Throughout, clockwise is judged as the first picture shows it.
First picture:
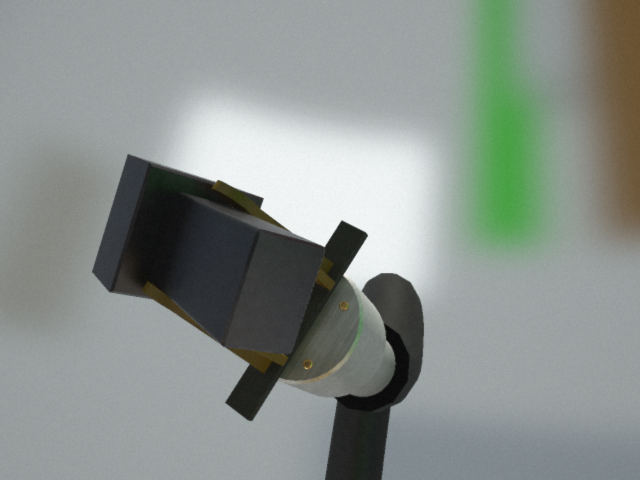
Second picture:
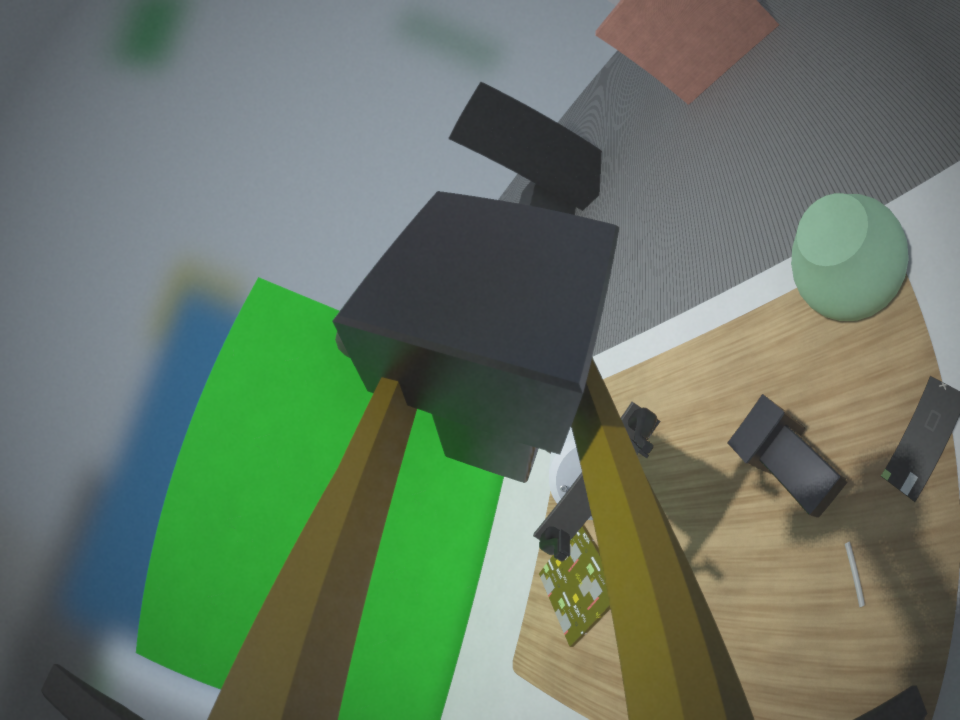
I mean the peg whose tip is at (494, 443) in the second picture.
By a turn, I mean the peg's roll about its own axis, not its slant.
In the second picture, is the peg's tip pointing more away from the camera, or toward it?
Away

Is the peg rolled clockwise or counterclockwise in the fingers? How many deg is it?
Counterclockwise, 19°
